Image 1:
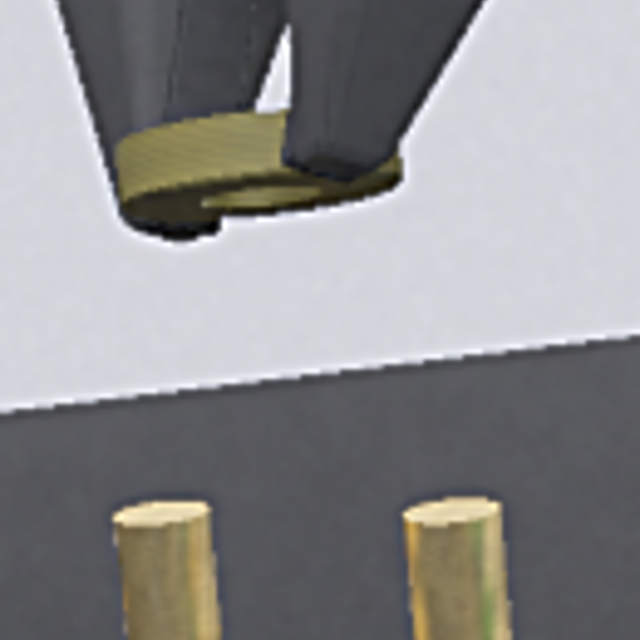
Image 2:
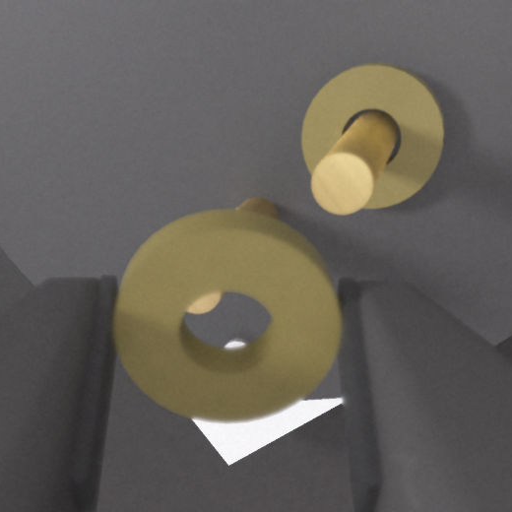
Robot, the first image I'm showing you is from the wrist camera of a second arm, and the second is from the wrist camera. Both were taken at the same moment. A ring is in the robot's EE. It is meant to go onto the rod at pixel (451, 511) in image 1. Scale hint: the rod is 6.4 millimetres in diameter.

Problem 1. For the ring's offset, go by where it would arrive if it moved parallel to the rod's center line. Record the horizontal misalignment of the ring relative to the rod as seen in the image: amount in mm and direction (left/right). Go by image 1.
10.5 mm left
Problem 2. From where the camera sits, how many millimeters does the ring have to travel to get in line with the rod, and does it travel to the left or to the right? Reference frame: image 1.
10.5 mm, to the right
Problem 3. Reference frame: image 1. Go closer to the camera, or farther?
Closer.
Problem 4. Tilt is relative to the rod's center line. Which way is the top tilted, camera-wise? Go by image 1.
Away from the camera.
